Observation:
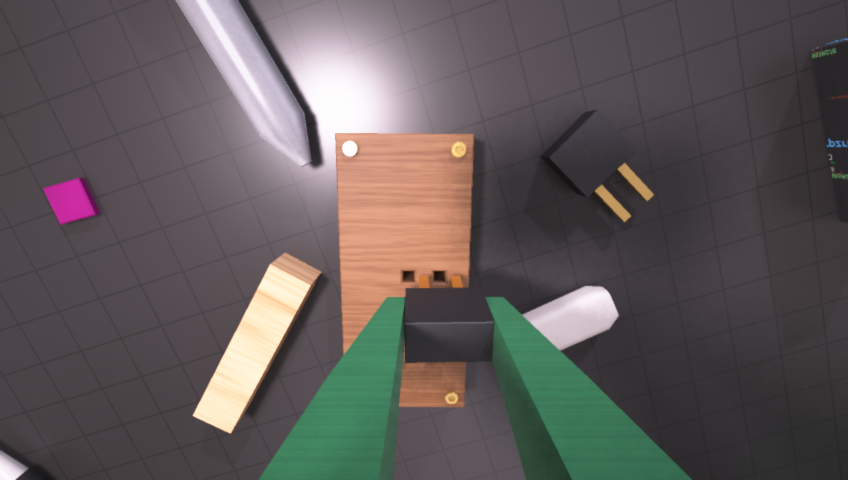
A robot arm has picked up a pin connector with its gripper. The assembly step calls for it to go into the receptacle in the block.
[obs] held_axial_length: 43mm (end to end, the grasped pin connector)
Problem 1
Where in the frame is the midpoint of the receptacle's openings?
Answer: [424, 277]
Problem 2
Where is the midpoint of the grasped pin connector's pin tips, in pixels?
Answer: [439, 279]
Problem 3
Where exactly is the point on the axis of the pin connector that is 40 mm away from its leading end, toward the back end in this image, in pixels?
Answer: [448, 337]
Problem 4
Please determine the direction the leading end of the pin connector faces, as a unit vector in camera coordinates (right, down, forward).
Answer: [-0.03, -0.32, 0.95]
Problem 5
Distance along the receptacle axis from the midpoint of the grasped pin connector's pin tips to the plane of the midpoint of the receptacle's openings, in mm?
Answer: 3 mm
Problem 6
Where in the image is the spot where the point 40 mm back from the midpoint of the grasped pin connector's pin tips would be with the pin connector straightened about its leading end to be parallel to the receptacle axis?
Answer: [444, 325]
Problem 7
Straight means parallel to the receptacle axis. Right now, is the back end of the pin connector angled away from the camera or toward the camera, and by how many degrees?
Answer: Away from the camera, 5.8 degrees
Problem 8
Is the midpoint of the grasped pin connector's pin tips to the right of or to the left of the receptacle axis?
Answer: Right
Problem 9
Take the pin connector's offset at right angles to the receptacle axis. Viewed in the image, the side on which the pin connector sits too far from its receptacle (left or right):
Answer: Right
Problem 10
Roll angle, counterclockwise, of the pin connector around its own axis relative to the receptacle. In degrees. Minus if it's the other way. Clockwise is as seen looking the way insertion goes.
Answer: 0.6
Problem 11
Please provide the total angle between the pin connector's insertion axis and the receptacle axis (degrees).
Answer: 6.0 degrees
